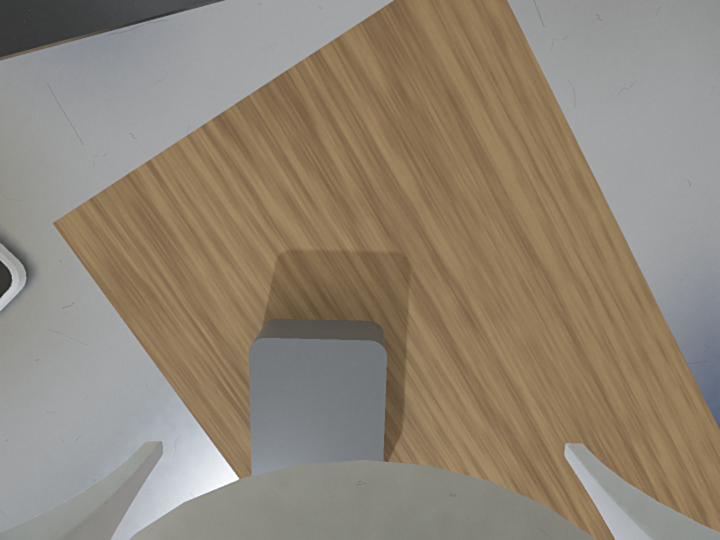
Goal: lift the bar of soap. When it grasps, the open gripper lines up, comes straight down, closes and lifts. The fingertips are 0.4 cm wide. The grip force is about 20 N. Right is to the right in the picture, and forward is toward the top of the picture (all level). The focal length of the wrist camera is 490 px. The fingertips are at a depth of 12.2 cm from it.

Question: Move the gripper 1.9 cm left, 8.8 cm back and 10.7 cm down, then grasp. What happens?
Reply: It's held firmly, and lifts cleanly.

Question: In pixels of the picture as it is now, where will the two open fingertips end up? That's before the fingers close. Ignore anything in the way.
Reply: (224, 486) and (424, 487)
